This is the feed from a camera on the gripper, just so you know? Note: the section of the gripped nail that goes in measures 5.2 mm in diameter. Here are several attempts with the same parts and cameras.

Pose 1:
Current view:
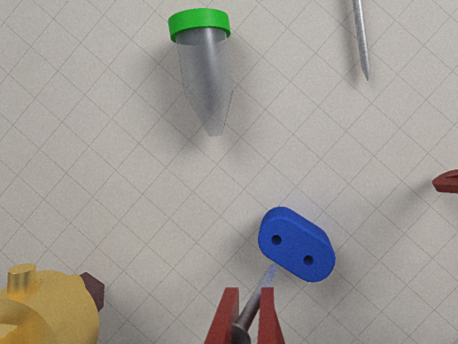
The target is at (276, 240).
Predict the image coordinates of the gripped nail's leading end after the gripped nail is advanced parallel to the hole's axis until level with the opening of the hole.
(276, 257)

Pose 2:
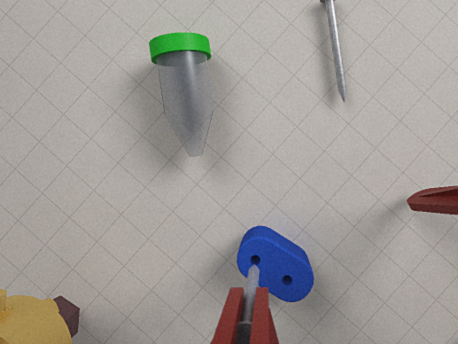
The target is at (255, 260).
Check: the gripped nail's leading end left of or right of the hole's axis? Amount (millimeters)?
0.0 mm
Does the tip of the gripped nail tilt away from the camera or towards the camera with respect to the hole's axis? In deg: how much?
0 deg
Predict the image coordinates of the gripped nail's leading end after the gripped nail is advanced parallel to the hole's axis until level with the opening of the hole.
(255, 260)

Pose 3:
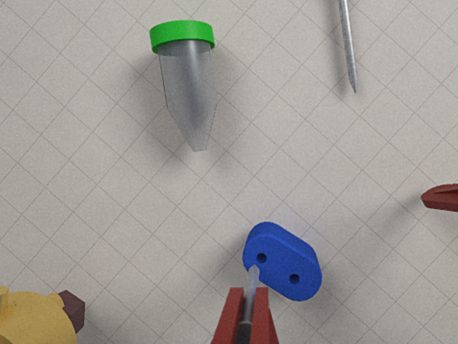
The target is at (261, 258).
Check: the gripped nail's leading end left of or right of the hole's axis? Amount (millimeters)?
2.9 mm left
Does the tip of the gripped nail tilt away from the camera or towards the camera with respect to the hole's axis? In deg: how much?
2 deg away
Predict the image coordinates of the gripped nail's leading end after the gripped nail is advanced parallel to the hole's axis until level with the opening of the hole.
(254, 264)

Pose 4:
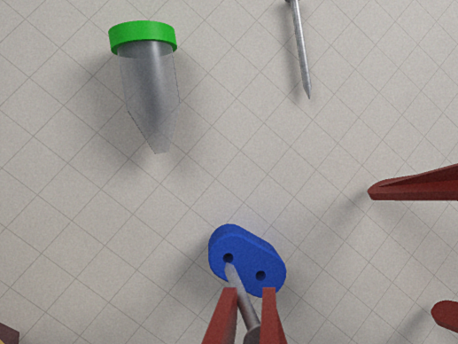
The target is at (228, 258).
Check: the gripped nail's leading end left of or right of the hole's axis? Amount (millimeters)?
1.1 mm left
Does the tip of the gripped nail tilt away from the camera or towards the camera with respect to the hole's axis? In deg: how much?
5 deg towards
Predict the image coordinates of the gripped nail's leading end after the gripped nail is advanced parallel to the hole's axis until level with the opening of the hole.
(226, 260)

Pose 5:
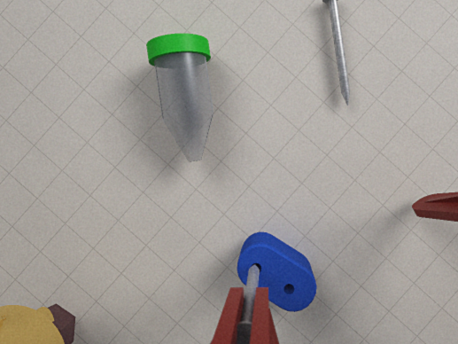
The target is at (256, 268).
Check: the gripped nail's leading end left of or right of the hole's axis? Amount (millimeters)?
1.0 mm left
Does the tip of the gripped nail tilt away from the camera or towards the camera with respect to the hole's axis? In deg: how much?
0 deg
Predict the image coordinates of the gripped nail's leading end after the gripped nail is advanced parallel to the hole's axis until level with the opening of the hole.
(254, 264)

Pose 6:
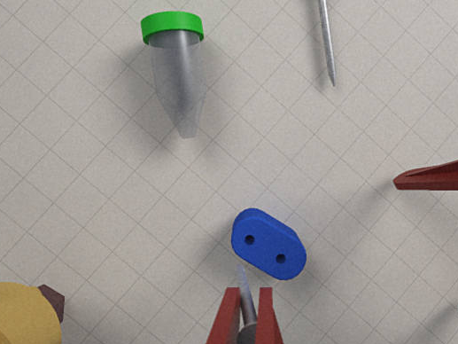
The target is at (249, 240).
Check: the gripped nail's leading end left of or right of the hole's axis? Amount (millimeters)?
6.0 mm left
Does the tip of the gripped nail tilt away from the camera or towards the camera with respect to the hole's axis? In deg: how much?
0 deg
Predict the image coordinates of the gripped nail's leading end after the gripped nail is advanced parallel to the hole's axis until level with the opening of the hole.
(238, 258)

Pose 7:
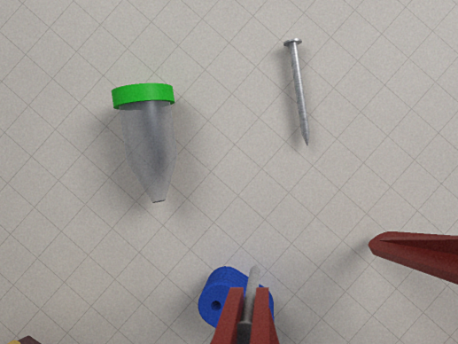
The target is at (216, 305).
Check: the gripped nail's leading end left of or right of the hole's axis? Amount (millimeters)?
15.6 mm right
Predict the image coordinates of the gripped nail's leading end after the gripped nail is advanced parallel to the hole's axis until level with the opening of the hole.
(256, 258)

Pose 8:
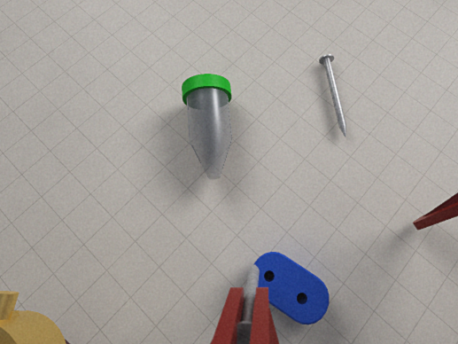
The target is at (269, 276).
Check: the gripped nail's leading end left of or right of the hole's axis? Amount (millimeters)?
7.5 mm left
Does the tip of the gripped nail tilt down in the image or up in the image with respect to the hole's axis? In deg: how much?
20 deg up
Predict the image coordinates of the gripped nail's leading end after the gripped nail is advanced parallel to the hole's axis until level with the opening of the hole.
(255, 265)
